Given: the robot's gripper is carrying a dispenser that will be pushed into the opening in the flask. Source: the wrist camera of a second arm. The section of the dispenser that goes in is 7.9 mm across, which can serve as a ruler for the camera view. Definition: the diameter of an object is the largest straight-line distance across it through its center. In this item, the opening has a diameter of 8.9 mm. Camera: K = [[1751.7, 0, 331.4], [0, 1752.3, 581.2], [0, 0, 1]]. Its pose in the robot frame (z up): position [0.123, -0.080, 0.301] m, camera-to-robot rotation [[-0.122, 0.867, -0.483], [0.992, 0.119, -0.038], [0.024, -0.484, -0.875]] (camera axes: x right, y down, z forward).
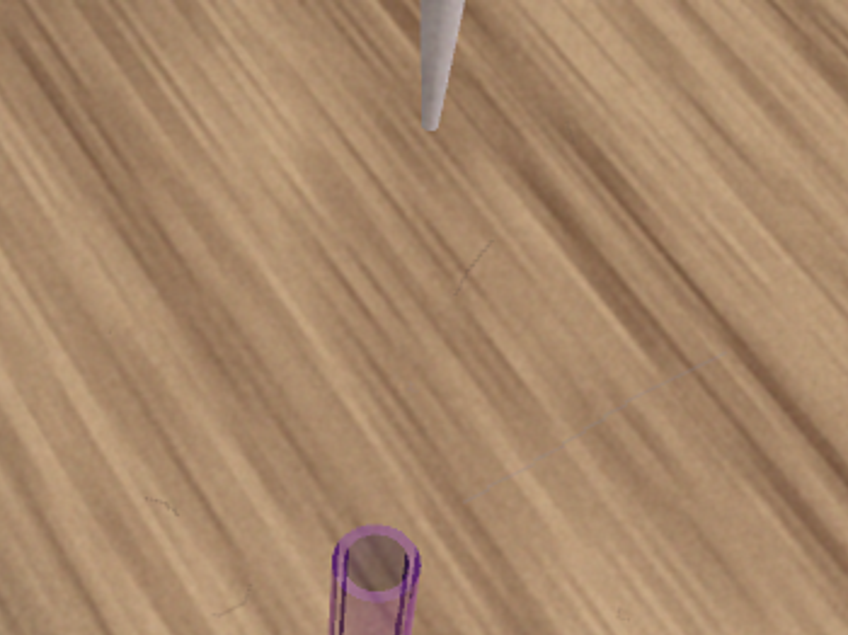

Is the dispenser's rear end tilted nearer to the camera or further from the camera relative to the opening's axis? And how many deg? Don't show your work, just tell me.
0°

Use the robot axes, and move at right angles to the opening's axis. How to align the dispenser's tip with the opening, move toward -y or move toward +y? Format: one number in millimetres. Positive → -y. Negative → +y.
1

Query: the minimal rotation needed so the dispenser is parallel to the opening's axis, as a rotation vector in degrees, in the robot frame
[0, 0, 0]

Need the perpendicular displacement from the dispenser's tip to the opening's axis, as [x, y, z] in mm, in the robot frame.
[-0.5, -1.1, 0.0]

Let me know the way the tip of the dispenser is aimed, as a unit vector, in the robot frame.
[0.00, 0.00, -1.00]
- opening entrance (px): (376, 562)
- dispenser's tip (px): (429, 124)
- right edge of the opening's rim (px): (409, 566)
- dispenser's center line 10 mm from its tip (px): (438, 43)
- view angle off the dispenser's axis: 44°
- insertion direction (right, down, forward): [-0.02, 0.48, 0.87]
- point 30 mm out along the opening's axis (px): (388, 439)
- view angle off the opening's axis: 30°
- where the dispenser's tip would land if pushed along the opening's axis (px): (384, 566)
